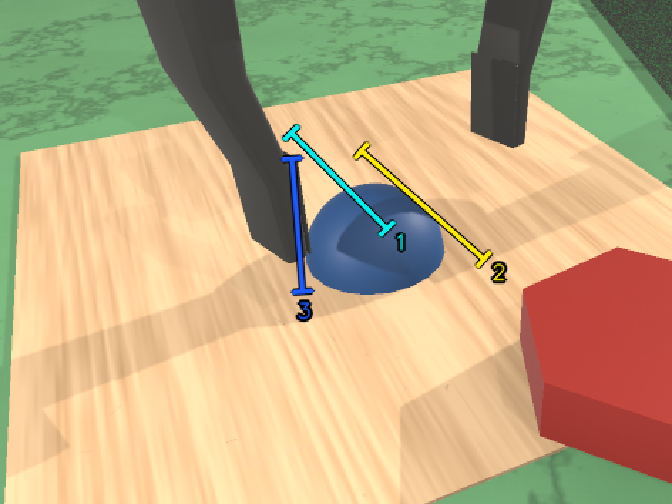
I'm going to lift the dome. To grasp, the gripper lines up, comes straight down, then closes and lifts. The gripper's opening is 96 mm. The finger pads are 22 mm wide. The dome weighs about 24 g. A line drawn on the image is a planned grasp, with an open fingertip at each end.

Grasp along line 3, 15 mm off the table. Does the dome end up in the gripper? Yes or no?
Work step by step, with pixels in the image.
Open fingertips: (292, 158) and (302, 291)
Way in: clear.
The fingers overlap it by 6 mm from their tips.
They only catch its edge, so the first finger pushes it aside.
Answer: No
